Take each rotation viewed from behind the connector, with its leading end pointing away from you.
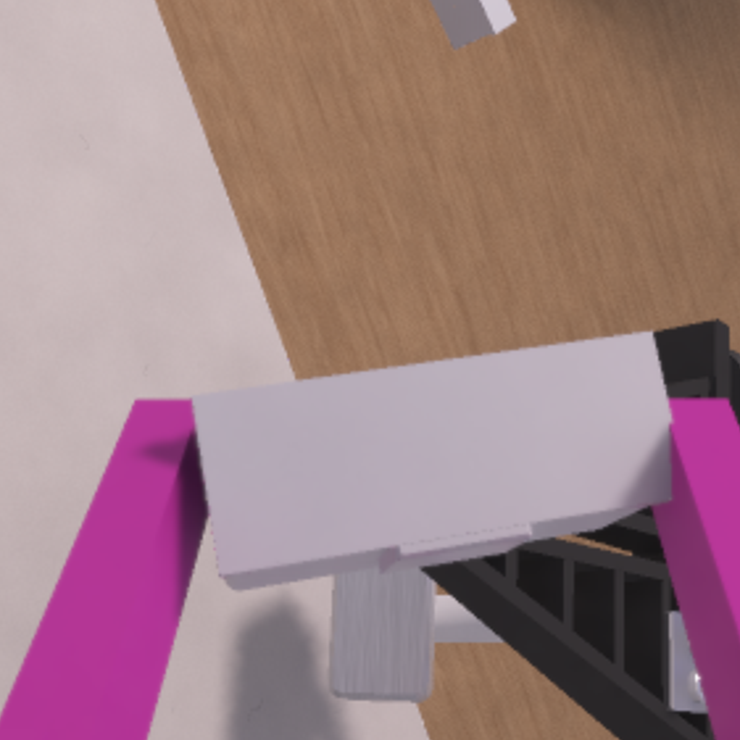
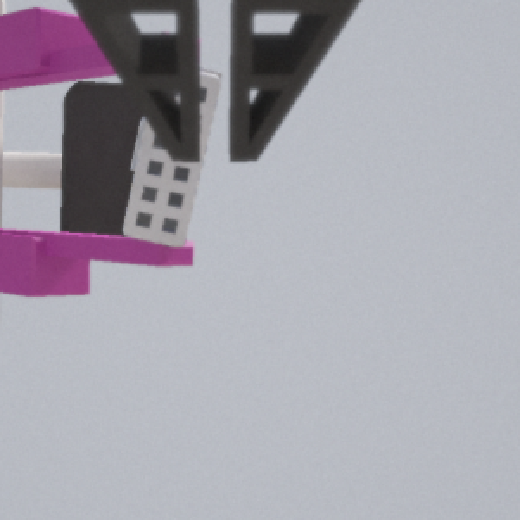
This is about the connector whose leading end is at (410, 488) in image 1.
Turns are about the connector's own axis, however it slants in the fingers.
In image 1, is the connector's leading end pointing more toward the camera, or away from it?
away
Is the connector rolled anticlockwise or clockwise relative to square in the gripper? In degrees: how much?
10.8° anticlockwise
